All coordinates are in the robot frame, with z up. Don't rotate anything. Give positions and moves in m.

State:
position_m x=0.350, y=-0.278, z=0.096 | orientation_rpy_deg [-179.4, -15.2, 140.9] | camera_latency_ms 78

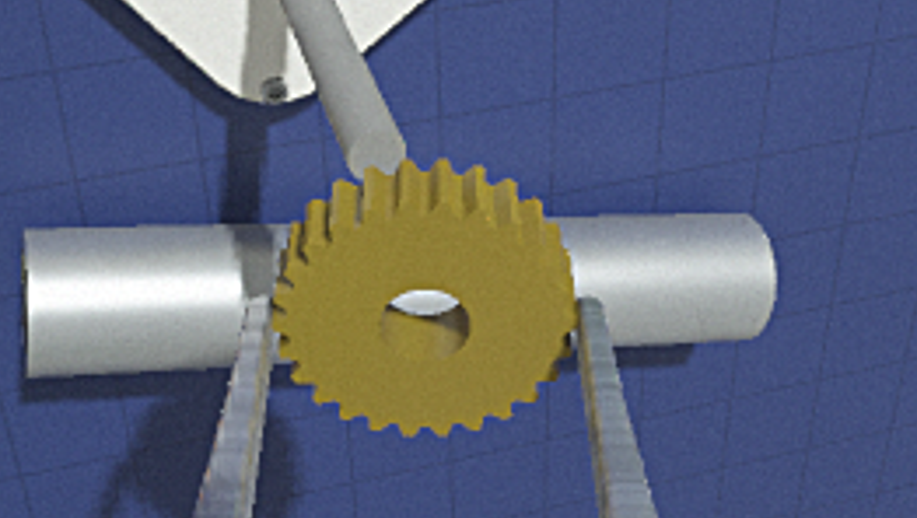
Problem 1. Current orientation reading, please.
[-179.4, -15.2, 140.9]
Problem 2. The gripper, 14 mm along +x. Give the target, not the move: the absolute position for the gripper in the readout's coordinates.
x=0.364, y=-0.278, z=0.096
